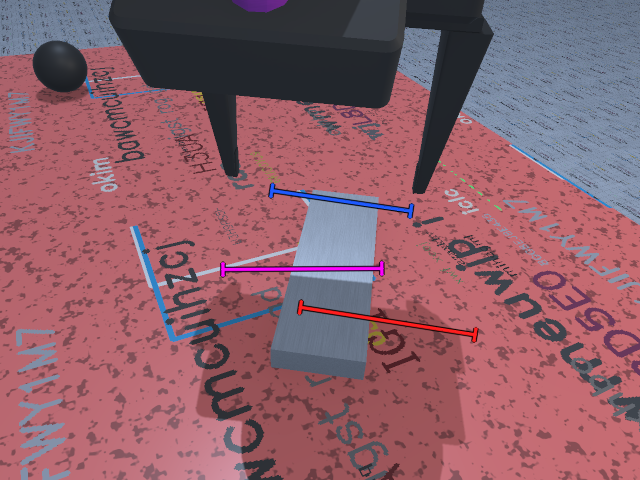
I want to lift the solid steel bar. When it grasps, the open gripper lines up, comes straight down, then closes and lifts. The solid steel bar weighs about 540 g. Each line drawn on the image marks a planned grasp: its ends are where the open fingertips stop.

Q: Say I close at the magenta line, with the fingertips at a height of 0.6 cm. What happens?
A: It's held firmly, and lifts cleanly.
